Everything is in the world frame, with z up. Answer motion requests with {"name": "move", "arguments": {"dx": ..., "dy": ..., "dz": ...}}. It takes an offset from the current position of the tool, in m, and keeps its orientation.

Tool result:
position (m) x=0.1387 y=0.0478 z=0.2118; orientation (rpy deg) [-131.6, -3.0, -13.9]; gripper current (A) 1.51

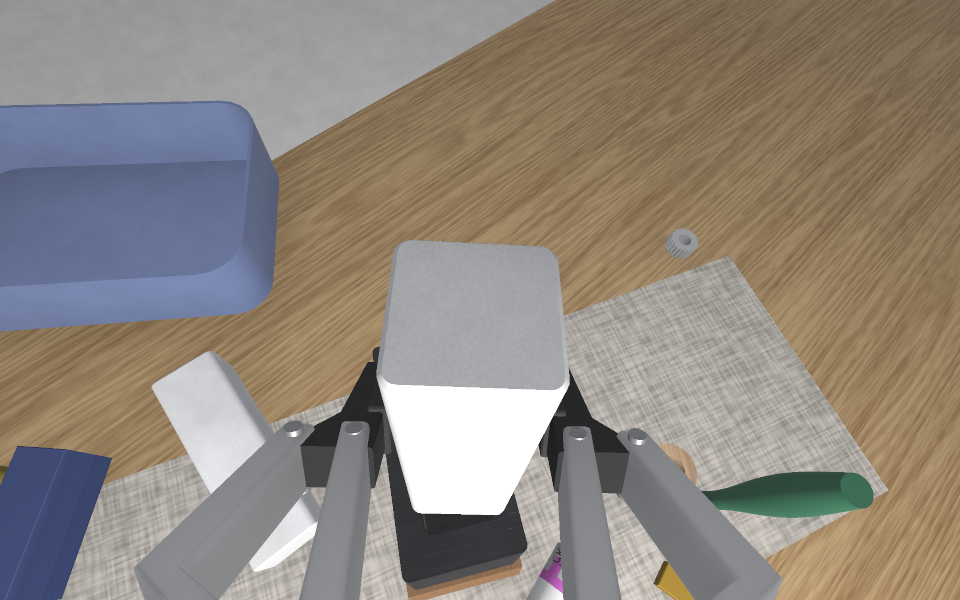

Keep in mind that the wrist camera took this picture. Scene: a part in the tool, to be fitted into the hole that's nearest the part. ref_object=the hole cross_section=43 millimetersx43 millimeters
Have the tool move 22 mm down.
{"name": "move", "arguments": {"dx": 0.0000, "dy": 0.0000, "dz": -0.0220}}

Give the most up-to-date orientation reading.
[-131.6, -3.0, -13.9]
